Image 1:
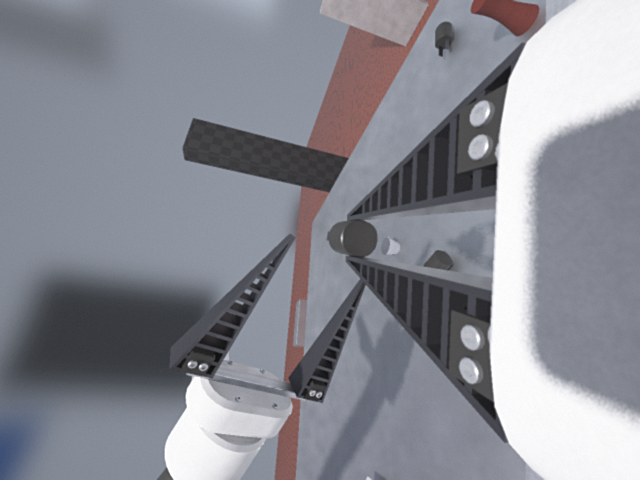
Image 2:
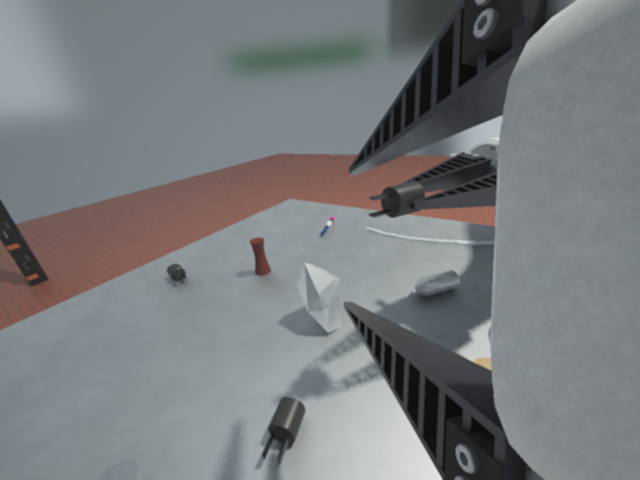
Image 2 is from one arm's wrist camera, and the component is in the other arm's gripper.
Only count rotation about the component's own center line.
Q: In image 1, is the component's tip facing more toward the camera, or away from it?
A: away
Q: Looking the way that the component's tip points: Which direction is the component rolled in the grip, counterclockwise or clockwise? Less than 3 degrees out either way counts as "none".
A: clockwise
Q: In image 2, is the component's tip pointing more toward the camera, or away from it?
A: toward
